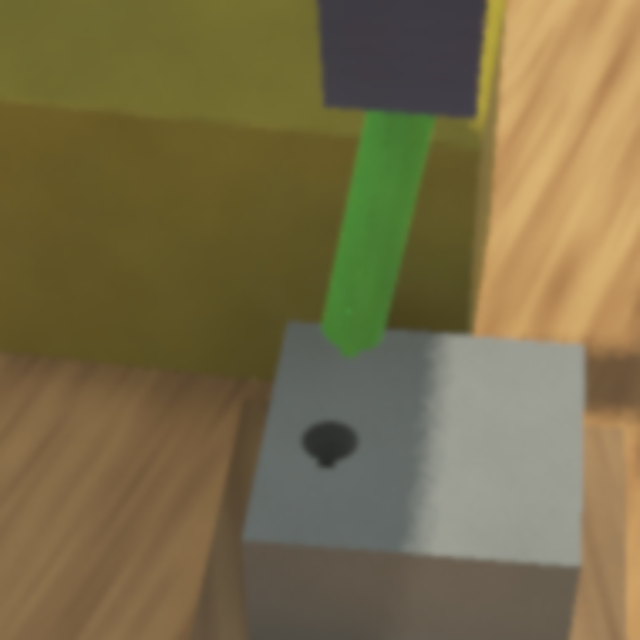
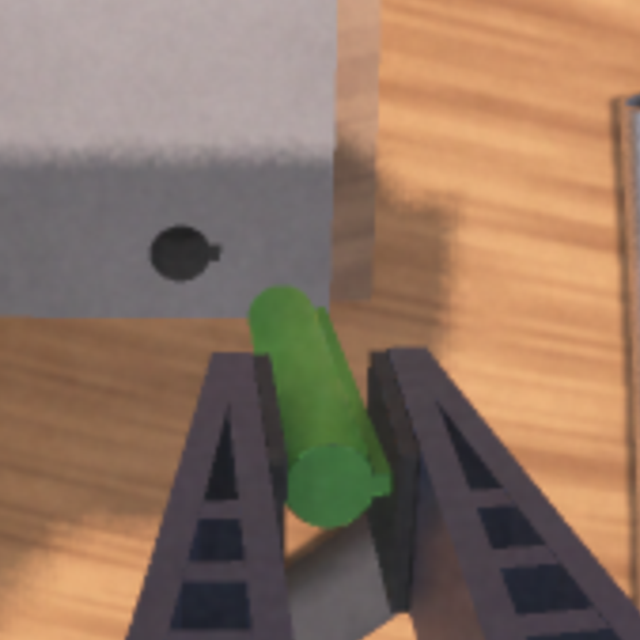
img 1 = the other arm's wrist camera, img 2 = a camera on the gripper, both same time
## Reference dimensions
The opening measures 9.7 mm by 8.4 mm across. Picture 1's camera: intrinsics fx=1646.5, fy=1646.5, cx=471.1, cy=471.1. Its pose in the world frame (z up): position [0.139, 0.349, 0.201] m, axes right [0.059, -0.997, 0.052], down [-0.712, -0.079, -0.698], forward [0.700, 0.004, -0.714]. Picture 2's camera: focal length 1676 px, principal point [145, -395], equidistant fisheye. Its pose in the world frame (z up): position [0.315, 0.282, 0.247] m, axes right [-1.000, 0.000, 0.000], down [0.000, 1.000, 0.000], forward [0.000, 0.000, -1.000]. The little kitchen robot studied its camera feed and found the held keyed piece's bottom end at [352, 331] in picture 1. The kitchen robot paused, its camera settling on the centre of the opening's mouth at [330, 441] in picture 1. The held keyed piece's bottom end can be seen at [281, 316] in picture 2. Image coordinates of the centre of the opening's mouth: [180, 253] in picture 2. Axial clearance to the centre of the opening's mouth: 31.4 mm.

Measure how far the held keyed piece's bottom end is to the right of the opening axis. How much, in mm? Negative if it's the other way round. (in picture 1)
3

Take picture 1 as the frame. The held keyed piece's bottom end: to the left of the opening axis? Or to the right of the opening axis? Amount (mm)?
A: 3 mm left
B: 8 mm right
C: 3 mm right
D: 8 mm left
C

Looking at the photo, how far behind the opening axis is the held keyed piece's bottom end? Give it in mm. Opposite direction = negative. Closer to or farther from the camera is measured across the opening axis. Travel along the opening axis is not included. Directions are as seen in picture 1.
-12

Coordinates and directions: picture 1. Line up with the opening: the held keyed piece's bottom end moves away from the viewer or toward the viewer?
Away

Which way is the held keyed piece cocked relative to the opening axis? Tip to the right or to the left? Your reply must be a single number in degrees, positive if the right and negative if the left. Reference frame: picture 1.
-10

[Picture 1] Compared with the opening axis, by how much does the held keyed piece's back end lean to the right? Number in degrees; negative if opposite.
10

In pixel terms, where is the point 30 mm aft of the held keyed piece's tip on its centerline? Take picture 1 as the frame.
[395, 139]

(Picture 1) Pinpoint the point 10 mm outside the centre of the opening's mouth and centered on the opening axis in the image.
[329, 391]

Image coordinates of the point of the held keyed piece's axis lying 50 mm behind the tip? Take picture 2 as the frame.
[319, 452]

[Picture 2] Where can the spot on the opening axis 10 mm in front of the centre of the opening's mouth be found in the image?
[181, 282]

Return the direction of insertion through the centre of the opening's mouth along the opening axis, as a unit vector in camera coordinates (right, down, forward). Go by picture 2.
[0.00, 0.00, 1.00]

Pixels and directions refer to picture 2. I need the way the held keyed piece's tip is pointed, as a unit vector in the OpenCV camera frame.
[0.01, 0.17, 0.99]

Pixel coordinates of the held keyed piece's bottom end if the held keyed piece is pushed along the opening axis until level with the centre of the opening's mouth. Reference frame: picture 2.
[263, 223]

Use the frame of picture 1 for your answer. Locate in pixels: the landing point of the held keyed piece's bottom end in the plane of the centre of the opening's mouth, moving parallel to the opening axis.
[351, 498]
